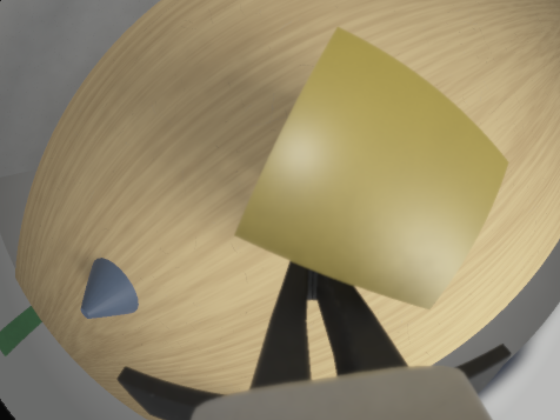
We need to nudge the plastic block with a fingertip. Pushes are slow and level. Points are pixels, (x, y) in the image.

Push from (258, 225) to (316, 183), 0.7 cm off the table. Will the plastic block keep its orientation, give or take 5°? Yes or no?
Yes
